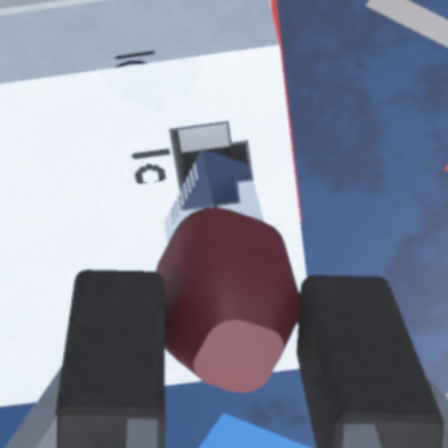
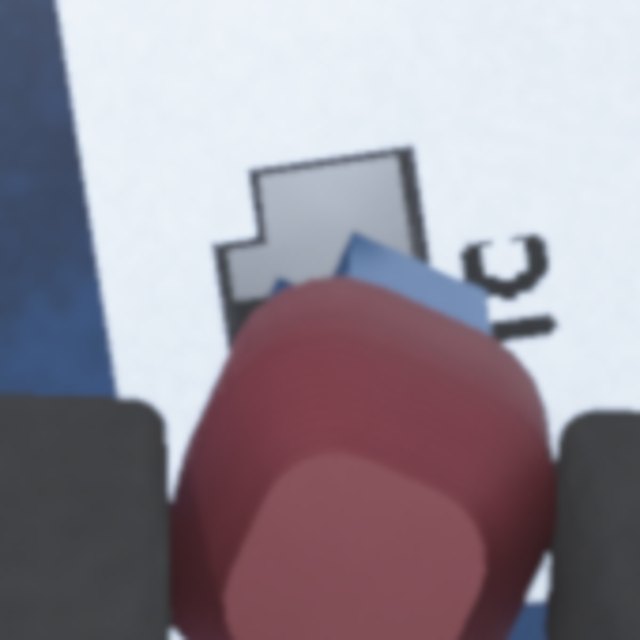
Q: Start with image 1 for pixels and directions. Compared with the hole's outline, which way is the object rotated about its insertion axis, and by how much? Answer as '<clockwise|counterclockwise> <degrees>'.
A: clockwise 32.6
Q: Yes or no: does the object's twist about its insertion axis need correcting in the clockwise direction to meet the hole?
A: No
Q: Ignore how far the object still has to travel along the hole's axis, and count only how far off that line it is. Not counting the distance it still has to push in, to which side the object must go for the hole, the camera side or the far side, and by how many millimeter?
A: To the far side, 1.9 mm.
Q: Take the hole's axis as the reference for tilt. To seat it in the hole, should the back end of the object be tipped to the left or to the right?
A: left
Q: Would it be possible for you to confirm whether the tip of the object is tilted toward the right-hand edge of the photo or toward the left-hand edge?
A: It is tilted toward the left-hand edge.
